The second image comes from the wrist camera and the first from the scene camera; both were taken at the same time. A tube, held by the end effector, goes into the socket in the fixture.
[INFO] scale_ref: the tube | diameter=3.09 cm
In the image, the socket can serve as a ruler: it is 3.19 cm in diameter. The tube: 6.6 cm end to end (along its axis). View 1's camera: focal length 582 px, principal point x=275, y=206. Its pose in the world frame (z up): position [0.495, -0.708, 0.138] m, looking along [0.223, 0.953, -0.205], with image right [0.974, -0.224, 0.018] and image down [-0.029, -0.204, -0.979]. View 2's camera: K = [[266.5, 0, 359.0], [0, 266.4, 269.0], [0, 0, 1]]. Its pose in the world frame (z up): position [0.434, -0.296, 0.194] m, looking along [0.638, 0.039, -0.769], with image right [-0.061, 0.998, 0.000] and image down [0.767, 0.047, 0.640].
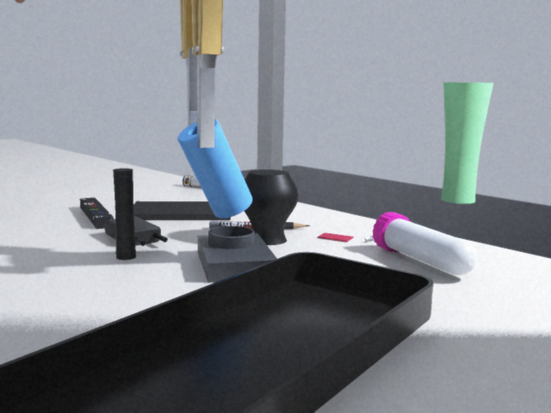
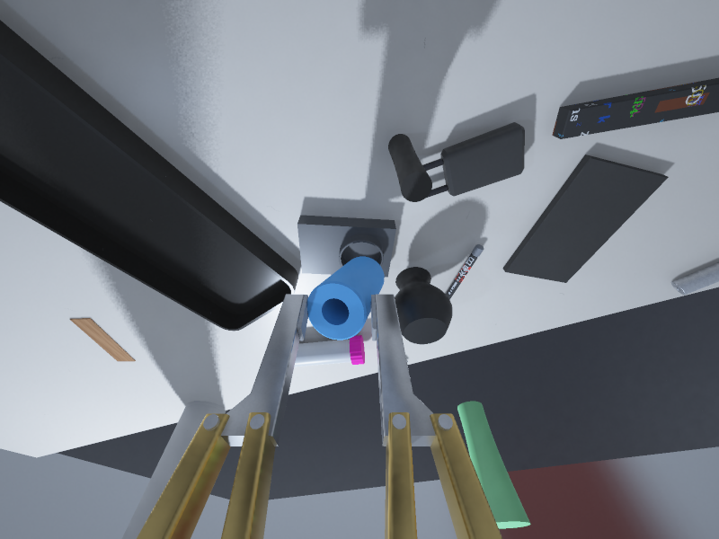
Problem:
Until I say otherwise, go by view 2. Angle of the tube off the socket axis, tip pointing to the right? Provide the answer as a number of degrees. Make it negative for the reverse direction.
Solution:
12.3

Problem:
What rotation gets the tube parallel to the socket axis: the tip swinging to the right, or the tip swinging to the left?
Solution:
left
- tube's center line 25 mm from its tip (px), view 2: x=355, y=287
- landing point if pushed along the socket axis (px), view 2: x=362, y=260
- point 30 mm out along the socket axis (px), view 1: x=231, y=192
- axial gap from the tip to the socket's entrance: 19.5 mm

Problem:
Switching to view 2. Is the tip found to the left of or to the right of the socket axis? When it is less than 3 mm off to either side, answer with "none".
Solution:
none

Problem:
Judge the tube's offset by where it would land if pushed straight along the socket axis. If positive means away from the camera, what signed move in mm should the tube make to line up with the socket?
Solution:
-1.5 mm

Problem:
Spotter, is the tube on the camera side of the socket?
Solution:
No
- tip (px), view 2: x=363, y=277
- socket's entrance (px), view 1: x=231, y=231
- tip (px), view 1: x=233, y=205
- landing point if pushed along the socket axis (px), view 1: x=233, y=230
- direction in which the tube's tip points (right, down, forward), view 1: [0.34, 0.79, 0.51]
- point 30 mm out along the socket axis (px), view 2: x=361, y=285

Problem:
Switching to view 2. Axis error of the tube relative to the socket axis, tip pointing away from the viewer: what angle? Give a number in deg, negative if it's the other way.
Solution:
26.5
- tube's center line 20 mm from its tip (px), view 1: x=222, y=183
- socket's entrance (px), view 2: x=361, y=259
